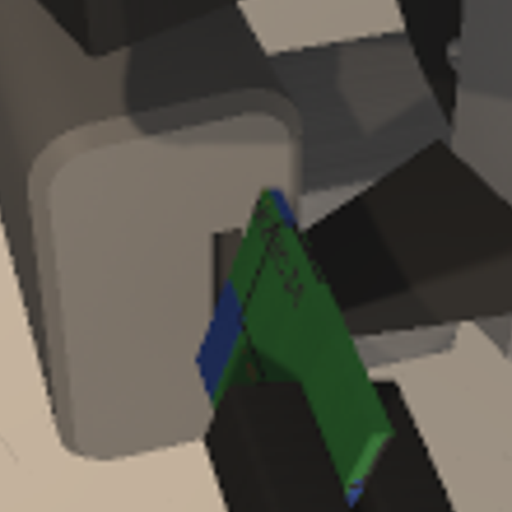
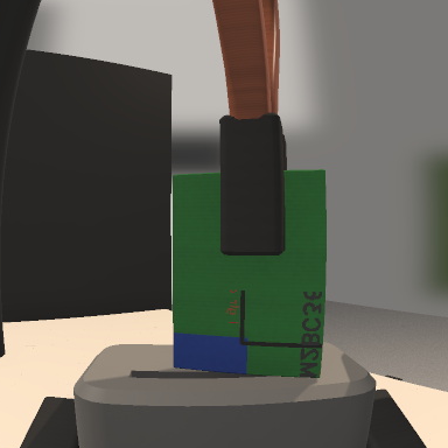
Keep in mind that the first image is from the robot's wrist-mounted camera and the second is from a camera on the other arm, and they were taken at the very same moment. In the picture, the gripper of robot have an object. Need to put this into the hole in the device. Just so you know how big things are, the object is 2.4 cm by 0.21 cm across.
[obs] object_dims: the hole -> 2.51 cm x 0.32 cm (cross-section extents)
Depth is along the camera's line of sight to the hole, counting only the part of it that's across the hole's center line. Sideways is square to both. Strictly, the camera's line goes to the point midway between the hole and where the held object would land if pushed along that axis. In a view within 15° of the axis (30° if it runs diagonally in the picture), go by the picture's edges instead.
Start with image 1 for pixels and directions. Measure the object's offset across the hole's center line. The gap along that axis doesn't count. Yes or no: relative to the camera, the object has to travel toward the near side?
No
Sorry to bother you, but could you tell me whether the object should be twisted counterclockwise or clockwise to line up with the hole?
Counterclockwise
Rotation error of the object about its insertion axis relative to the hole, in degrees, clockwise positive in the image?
+17.6
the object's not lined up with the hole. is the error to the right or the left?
to the right
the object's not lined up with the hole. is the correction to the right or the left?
to the left
